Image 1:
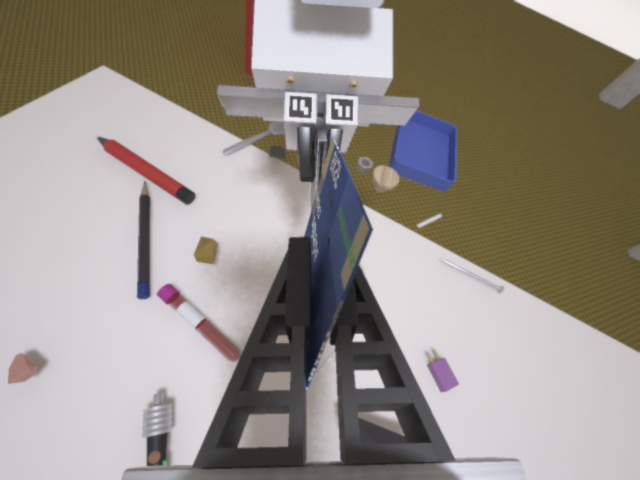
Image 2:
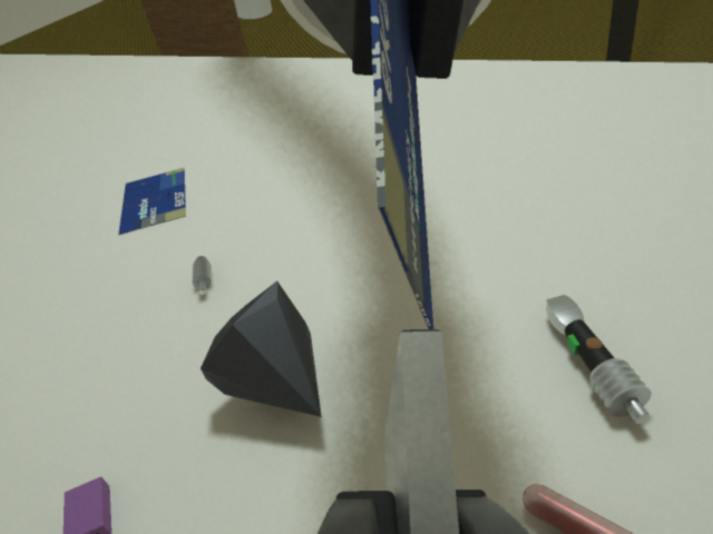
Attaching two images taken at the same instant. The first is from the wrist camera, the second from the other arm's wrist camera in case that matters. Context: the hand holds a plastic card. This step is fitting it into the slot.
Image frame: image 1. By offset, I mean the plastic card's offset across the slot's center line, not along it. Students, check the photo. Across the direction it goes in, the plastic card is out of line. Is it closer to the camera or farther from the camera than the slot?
Closer
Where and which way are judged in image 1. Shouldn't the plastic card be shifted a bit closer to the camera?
No
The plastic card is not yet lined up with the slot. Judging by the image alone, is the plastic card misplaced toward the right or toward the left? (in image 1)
Toward the left
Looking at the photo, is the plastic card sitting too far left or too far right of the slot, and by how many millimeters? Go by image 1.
Too far left, 1 mm
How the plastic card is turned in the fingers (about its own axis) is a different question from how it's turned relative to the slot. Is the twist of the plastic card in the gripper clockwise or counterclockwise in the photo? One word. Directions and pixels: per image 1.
clockwise
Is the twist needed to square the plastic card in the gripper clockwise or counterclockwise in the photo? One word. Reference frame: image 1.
counterclockwise
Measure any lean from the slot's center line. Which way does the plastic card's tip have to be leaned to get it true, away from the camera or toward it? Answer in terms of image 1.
Toward
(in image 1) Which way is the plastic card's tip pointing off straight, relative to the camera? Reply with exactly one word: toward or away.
away
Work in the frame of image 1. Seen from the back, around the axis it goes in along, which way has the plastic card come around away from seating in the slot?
Clockwise
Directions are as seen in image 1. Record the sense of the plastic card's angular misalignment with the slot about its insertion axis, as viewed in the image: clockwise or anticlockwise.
clockwise
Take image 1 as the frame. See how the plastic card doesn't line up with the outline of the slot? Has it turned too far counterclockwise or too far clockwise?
clockwise
